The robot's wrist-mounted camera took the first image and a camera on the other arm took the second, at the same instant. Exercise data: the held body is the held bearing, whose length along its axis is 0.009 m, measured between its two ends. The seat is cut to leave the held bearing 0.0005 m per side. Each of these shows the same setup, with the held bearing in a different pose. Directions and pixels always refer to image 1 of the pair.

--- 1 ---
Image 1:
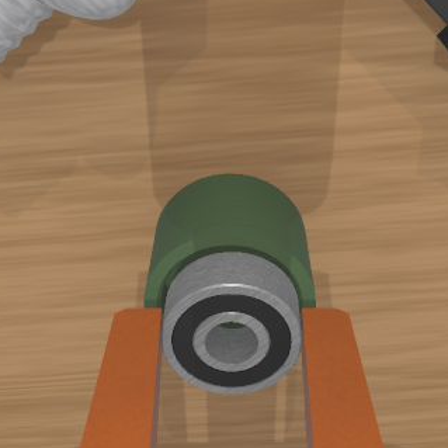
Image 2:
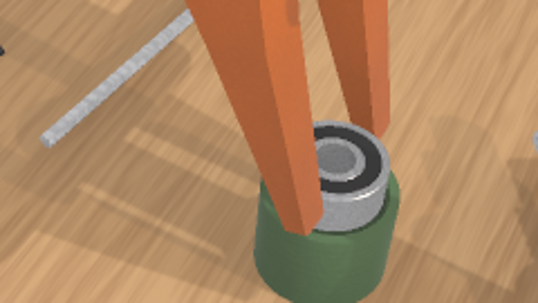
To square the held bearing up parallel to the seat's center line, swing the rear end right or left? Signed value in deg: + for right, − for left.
0

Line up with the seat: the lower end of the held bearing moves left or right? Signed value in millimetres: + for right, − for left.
-0.4

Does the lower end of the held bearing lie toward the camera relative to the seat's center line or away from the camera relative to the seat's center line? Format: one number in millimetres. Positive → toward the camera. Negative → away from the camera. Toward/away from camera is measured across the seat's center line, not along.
0.0

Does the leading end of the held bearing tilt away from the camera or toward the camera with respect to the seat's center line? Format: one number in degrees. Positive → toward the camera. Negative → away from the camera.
0
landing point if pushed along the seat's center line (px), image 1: [232, 308]

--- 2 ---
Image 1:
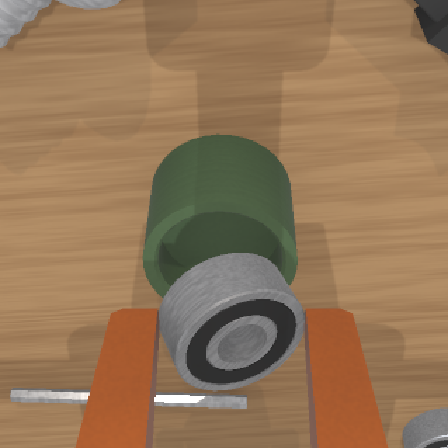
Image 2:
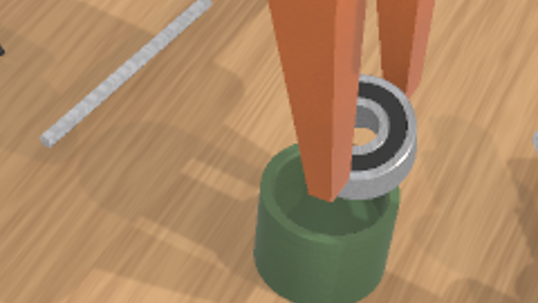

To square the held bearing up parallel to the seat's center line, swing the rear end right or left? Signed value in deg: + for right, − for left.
-21

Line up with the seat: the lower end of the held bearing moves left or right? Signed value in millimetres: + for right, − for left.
-0.4

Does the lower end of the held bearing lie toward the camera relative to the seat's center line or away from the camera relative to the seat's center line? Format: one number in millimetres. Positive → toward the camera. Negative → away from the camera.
4.5

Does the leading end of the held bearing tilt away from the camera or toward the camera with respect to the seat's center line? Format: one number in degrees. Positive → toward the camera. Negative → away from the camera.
-1
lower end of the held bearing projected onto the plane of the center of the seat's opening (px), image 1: [222, 245]
